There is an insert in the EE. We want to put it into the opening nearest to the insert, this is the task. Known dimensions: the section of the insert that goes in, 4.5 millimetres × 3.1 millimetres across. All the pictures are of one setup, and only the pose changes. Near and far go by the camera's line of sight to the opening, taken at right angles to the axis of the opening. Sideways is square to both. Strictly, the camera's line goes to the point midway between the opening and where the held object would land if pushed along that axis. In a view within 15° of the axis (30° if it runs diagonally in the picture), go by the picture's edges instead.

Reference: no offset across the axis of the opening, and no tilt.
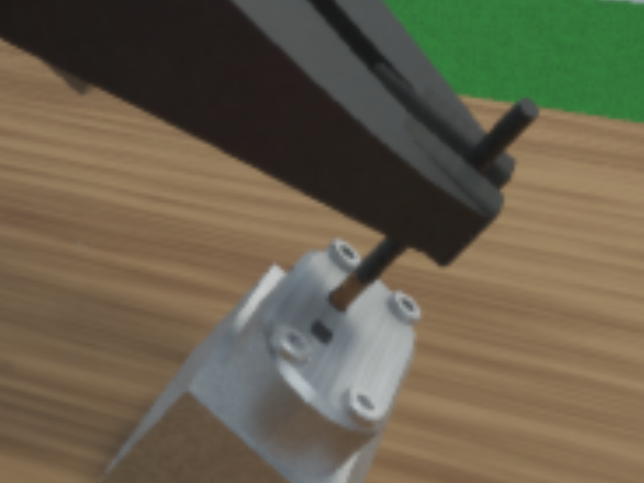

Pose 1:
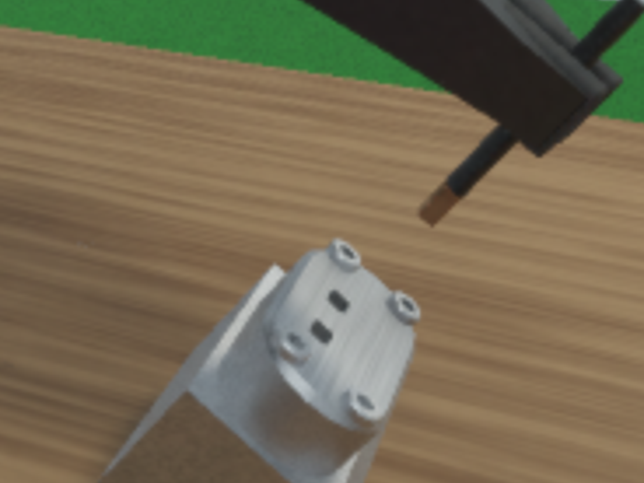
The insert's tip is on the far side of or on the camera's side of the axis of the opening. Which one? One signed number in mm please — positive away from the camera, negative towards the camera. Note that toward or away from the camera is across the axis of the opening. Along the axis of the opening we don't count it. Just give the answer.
-3
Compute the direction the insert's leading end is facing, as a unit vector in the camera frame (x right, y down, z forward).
[-0.59, 0.71, 0.38]
